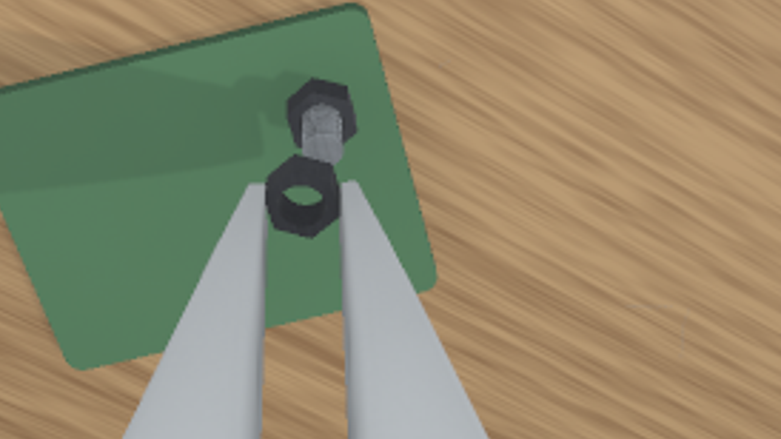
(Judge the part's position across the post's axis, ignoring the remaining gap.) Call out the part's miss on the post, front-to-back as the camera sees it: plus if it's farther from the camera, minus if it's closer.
+4.1 mm
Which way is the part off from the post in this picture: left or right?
left
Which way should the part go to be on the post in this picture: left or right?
right
